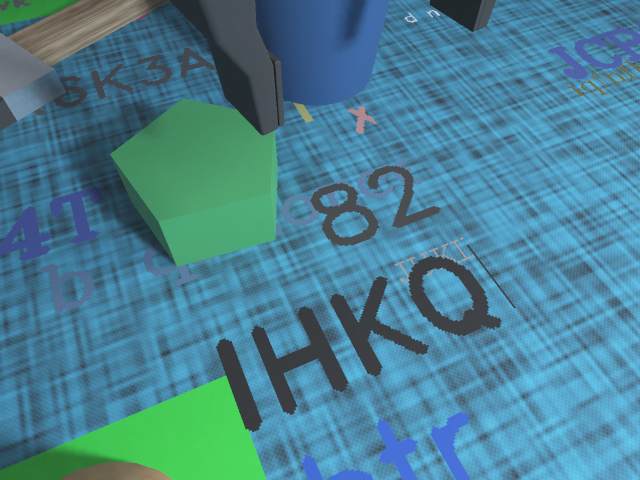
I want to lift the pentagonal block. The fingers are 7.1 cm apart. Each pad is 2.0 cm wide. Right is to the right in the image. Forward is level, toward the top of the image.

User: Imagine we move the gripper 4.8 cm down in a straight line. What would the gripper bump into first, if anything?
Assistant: The pentagonal block
